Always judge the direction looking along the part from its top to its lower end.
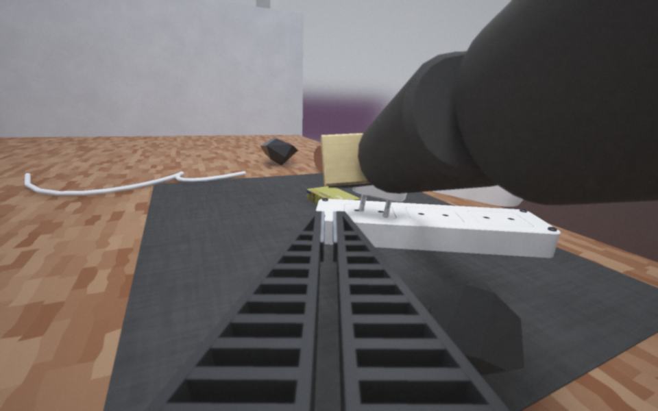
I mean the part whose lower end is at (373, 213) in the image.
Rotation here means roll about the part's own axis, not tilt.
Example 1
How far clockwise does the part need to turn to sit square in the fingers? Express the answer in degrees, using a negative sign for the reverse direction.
-26
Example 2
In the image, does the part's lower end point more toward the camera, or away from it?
away
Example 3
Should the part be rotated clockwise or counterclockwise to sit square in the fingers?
counterclockwise
